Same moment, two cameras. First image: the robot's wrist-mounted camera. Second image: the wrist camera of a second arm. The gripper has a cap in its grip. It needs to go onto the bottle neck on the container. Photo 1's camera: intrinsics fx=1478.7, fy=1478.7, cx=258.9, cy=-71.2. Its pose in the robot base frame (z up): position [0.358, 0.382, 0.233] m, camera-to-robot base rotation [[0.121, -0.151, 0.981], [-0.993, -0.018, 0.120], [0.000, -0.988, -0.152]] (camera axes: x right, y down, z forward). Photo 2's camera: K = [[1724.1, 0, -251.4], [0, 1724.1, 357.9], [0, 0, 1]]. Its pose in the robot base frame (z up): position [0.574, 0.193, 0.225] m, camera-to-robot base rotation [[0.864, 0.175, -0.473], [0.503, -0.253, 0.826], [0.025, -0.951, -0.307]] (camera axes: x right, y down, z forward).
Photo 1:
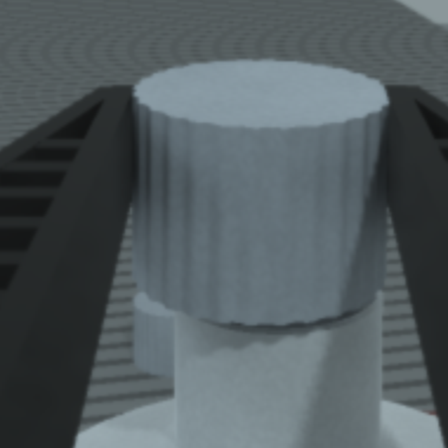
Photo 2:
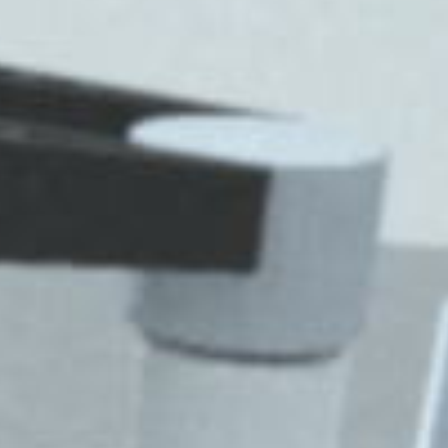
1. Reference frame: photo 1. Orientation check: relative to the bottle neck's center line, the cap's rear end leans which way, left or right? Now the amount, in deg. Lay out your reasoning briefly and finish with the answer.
Bottom at [258, 272]
20 mm back along its center line: [261, 109]
If it were straight, that would be at [258, 109]
The difference has a component of 3.1 px right
At about 8.57 px/mm, that's 3.1 / 8.57 = 0.4 mm
Its rear end leans asin(0.4 / 20) = 1° that way, so its bottom points left
Final answer: 1 degree right
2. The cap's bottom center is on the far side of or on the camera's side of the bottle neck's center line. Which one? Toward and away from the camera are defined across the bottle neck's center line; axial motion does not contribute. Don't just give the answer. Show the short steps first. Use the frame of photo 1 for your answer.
Photo 1: bottom at [258, 272], bottle neck at [278, 286]
Photo 2: bottom at [238, 315], bottle neck at [242, 338]
Let g be the gap along the axis, d the offset away from photo 1's camera, and s the offset to the right in photo 1
s ≈ -2.3 mm
In photo 1 it looks 1.6 mm out along the axis: 0.93 g + 0.38 d = 1.6
In photo 2 it looks -0.8 mm across the axis (right is positive): 0.99 d - 0.11 s = -0.8
Solving: g = 2.2 mm, d = -1.1 mm
Final answer: camera's side
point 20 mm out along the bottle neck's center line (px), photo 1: [278, 124]
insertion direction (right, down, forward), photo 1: [0.00, 0.99, 0.15]
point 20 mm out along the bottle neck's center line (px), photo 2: [261, 178]
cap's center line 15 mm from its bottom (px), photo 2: [252, 197]
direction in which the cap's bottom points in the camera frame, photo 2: [-0.02, 0.95, 0.32]
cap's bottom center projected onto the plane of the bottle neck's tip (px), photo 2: [236, 332]
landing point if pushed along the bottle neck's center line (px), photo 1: [258, 290]
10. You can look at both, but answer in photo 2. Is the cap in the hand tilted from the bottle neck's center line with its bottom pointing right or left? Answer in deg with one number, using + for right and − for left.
0
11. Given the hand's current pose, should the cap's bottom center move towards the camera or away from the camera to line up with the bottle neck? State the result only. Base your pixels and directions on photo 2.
towards
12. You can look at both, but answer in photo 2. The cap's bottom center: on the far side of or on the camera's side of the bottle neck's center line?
far side
